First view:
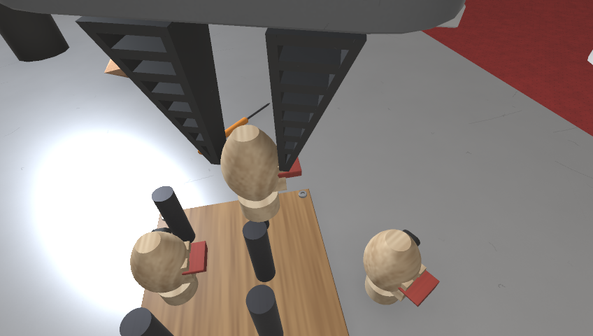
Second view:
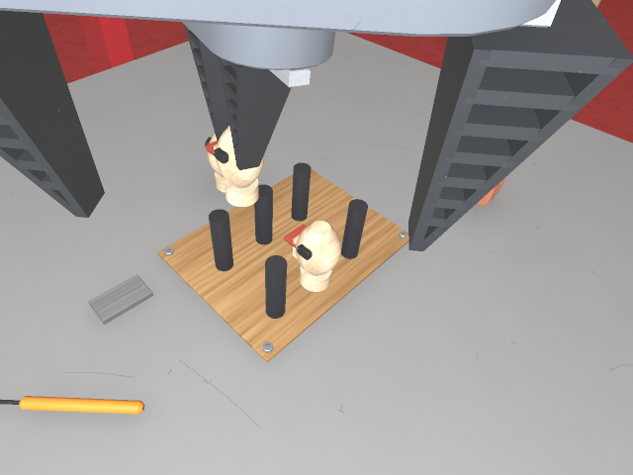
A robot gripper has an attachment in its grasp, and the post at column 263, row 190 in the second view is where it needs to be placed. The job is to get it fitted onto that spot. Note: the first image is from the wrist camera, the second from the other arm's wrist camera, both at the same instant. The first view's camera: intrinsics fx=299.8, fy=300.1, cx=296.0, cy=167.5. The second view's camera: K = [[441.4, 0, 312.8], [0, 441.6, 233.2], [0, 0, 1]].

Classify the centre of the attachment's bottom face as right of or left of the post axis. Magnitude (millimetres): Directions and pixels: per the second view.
Left, 12.8 mm

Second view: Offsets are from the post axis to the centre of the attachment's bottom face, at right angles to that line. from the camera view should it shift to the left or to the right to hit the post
to the right

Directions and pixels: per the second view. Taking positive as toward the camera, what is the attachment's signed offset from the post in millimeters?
+5.0 mm

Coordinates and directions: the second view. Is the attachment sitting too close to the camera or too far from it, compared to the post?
Too close

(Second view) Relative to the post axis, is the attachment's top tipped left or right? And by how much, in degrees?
0°
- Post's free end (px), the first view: [254, 229]
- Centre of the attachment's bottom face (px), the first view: [260, 206]
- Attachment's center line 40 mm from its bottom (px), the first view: [248, 147]
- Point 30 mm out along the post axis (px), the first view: [243, 187]
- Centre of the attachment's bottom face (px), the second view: [242, 196]
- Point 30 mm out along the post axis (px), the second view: [262, 150]
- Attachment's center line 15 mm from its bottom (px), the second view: [241, 176]
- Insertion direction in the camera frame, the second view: [-0.07, 0.69, 0.72]
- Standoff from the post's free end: 0.2 mm
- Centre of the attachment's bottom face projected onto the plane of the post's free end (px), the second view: [242, 196]
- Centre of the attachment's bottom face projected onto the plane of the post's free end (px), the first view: [260, 206]

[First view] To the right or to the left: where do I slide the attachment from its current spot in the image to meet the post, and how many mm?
To the left, 5.5 mm

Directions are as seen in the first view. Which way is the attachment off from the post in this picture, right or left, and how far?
Right, 5.5 mm
